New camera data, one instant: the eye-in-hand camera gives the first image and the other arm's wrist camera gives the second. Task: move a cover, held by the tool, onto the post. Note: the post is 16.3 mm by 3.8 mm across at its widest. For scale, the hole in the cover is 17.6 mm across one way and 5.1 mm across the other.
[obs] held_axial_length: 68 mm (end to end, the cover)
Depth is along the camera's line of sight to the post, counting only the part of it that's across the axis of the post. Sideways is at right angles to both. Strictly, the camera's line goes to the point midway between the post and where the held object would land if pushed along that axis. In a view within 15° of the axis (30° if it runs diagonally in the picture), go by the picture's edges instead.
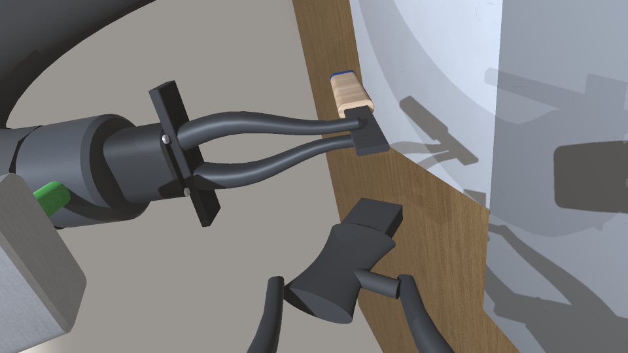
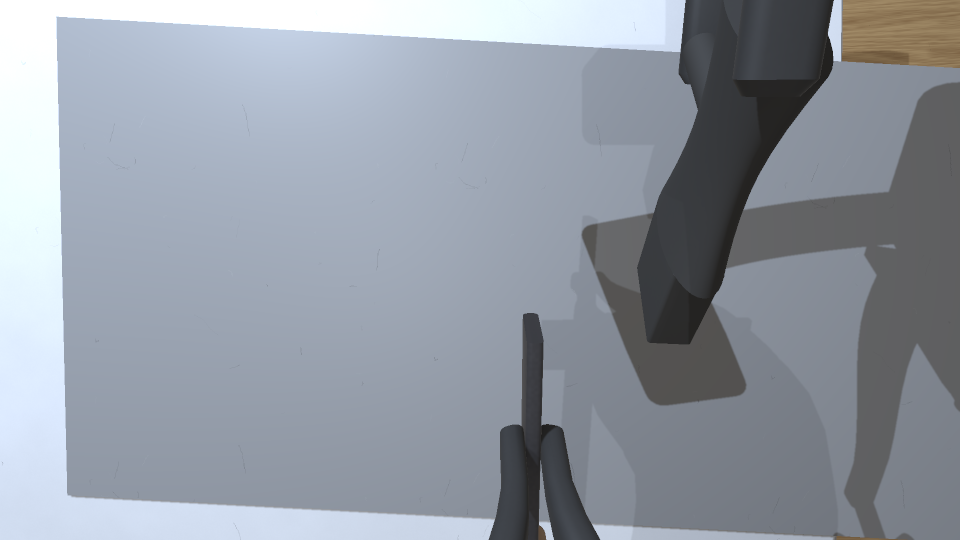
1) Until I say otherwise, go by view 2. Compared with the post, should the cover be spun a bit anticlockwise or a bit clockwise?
anticlockwise

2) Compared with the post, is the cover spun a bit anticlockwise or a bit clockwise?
clockwise

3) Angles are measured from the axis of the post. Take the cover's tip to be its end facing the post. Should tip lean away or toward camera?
toward

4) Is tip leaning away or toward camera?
away

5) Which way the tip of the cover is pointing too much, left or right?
It points too much to the left.

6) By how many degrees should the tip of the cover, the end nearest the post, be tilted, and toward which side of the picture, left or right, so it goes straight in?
6° to the right

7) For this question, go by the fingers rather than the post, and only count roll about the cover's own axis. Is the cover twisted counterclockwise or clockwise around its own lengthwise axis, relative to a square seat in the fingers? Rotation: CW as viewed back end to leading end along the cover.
Counterclockwise

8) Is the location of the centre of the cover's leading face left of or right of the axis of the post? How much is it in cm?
Right, 2.93 cm

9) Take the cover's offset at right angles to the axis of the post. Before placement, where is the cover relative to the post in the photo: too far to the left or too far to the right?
It's too far to the right.
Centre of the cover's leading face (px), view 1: [381, 208]
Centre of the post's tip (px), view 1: [373, 150]
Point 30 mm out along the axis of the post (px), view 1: [384, 177]
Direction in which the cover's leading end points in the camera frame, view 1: [0.50, -0.46, 0.73]
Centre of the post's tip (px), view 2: [532, 327]
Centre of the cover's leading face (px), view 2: [662, 303]
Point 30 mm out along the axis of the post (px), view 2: [535, 203]
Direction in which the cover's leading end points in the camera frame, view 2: [0.03, 0.62, 0.78]
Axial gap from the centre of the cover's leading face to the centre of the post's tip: 0.58 cm
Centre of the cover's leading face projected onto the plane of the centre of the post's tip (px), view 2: [659, 326]
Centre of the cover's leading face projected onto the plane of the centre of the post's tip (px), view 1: [379, 202]
